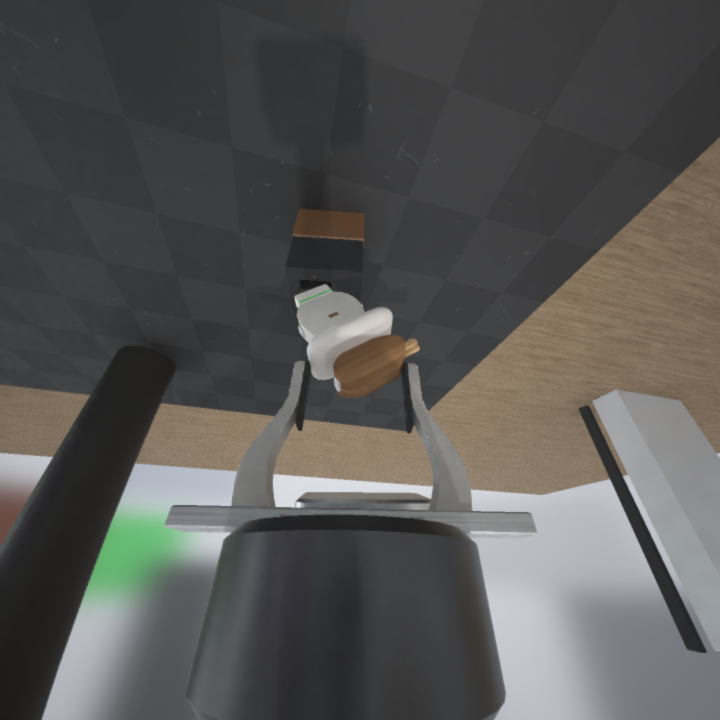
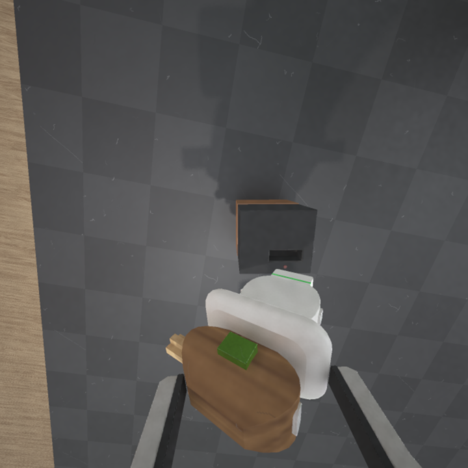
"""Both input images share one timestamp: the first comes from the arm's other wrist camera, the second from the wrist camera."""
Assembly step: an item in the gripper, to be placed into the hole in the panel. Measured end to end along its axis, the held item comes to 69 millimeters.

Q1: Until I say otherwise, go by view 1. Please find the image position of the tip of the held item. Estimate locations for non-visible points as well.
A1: (310, 294)
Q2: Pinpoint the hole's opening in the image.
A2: (315, 285)
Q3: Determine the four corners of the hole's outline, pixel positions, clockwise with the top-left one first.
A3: (298, 280), (331, 282), (331, 291), (299, 289)
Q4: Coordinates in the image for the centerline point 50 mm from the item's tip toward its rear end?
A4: (359, 353)
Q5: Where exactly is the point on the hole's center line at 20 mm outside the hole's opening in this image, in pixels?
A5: (311, 309)
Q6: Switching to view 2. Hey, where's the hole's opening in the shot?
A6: (285, 255)
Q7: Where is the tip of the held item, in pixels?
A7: (293, 277)
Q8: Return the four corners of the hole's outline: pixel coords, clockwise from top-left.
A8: (269, 250), (302, 250), (301, 261), (269, 261)
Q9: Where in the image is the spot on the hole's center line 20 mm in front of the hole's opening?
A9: (297, 271)
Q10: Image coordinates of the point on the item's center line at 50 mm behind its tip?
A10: (249, 353)
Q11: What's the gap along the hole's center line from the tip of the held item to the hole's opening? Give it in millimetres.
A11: 14.8 mm
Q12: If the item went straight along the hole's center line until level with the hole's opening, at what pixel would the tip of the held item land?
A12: (285, 266)
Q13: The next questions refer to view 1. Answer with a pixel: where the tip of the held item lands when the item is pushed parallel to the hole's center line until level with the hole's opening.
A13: (313, 276)
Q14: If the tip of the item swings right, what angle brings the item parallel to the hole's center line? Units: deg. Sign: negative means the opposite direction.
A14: 32
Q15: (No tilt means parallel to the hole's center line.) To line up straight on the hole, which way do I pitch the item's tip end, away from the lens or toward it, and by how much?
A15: Toward the lens, 13°
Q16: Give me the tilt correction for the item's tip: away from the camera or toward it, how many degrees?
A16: Toward the camera, 13°
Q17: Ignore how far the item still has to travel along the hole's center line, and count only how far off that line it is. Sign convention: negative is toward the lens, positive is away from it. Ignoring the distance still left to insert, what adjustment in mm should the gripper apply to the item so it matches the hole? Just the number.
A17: 6.4
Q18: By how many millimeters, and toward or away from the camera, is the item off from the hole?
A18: 6.4 mm toward the camera.
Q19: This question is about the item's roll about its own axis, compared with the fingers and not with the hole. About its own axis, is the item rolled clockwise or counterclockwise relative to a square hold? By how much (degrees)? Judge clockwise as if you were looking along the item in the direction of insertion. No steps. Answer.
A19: Counterclockwise, 1 degree
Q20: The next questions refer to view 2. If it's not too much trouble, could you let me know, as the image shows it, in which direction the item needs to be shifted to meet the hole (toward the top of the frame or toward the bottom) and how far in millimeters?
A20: Toward the top of the frame, 6.6 mm
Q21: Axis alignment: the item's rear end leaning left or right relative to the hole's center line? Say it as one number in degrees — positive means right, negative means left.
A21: -34
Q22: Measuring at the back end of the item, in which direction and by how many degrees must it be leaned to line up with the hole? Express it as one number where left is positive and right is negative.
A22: -34°
